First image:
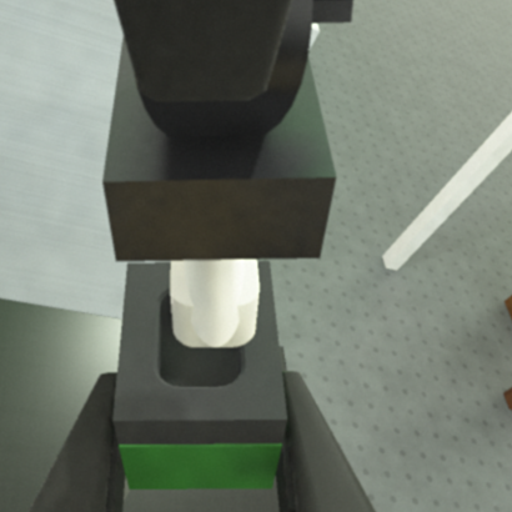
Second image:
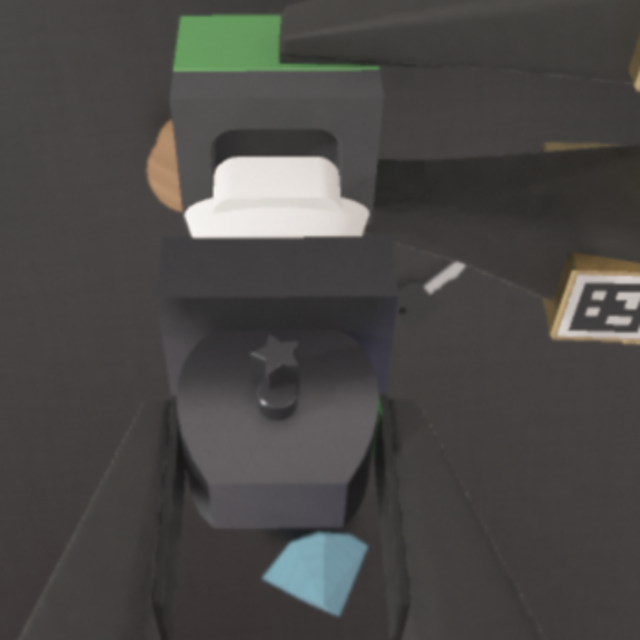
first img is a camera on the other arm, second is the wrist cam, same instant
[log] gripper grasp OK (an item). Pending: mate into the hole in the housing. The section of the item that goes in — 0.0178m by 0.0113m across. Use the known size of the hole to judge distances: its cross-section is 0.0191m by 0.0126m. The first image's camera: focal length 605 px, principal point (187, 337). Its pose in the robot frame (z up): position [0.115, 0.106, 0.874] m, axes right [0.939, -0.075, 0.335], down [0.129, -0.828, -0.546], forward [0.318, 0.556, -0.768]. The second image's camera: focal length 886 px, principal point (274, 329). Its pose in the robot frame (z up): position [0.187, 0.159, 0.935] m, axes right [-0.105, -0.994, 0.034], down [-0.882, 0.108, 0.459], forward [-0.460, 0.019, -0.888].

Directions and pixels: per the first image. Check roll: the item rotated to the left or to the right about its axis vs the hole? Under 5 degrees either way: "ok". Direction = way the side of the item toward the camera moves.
ok
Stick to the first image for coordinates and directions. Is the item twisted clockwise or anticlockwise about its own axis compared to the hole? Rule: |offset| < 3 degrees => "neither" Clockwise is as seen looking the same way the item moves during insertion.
neither
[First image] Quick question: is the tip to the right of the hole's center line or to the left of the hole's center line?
right
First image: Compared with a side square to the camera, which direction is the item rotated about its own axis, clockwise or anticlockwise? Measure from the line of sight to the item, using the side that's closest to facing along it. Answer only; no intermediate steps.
anticlockwise
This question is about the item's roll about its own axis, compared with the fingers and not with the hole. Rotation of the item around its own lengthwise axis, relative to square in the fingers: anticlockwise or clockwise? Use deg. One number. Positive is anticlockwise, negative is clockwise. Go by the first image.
0
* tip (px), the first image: (213, 300)
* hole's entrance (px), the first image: (199, 333)
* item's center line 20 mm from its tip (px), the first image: (214, 189)
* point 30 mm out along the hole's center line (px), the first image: (197, 173)
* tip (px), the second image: (277, 186)
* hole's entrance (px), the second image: (277, 166)
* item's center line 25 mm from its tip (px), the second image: (277, 312)
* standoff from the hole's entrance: 0.008 m
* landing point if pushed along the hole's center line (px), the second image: (276, 154)
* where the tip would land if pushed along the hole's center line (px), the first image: (212, 332)
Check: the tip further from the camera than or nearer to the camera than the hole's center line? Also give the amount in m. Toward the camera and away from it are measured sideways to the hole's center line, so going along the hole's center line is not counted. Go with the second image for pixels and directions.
0.002 m nearer
